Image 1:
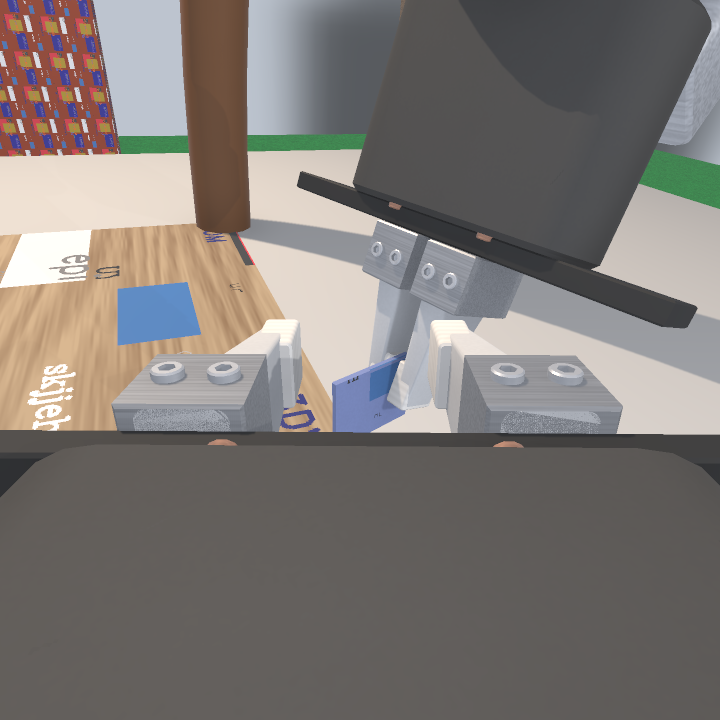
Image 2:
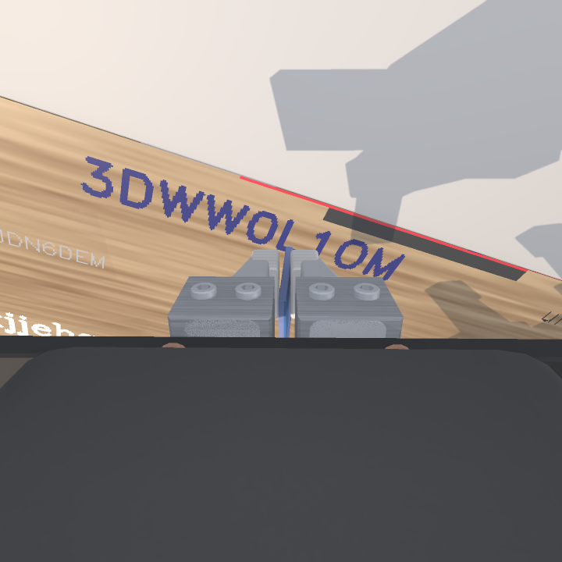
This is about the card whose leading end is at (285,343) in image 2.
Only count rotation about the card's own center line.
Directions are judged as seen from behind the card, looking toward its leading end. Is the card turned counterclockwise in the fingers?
No
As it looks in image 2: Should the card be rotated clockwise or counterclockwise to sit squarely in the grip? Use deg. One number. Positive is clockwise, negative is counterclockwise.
-5
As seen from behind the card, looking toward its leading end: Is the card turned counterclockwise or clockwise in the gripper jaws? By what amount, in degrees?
5° clockwise
